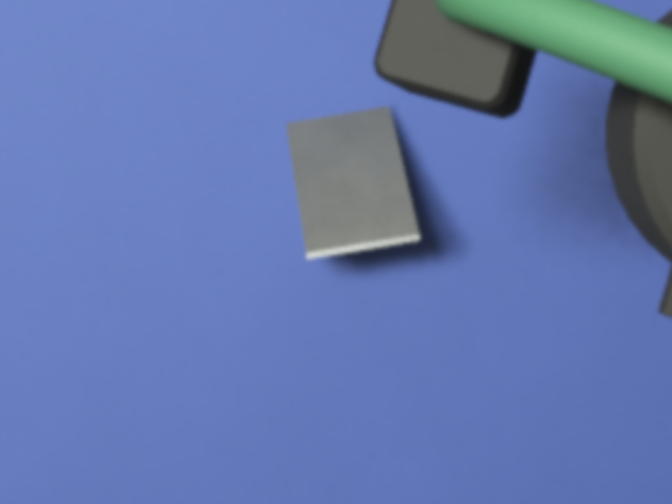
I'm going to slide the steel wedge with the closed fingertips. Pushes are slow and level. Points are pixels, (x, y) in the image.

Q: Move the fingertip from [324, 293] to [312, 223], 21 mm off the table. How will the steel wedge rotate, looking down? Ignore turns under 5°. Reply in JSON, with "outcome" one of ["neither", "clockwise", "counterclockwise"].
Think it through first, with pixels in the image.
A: In the image, it goes mostly up.
The center of mass is at [352, 195].
The push's line passes left of the center of mass.
Pushing up, left of the center of mass, turns it clockwise.
Answer: {"outcome": "clockwise"}
